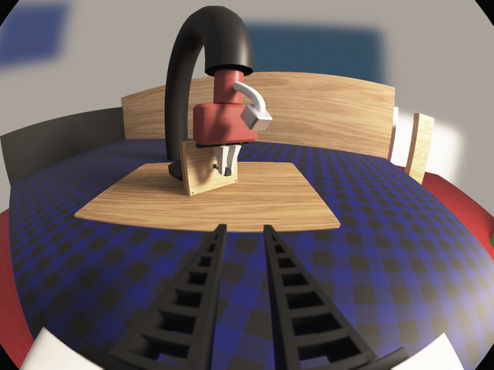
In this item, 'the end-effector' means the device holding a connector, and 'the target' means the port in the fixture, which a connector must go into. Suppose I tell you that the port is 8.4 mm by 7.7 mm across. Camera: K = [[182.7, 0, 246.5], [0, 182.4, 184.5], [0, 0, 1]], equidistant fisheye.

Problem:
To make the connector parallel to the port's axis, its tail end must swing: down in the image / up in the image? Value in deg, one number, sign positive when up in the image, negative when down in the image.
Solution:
2
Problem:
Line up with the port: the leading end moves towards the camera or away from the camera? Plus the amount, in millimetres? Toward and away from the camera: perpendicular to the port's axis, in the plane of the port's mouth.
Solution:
Can't tell exactly from this view: somewhere between 4 mm towards and 6 mm away. I'd look again from closer, or from another side.
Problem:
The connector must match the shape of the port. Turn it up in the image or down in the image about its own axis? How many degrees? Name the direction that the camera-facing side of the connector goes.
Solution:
Can't tell exactly from this view: probably between 25 deg up and 41 deg down. A closer look or another angle would help.
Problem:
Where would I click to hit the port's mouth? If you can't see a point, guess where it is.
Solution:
x=214, y=166
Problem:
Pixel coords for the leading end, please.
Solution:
x=217, y=167
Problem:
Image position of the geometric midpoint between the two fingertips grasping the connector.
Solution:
x=226, y=173
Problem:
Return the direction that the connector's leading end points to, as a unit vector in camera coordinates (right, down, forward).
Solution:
[-0.63, -0.34, 0.69]
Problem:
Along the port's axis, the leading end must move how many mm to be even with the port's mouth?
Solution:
Can't tell exactly from this far: about 0 to 25 mm. A closer look would help.
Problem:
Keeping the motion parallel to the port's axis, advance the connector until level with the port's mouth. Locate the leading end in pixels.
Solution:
x=215, y=166
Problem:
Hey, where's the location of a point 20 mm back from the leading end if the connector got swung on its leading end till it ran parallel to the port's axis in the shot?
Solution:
x=223, y=169
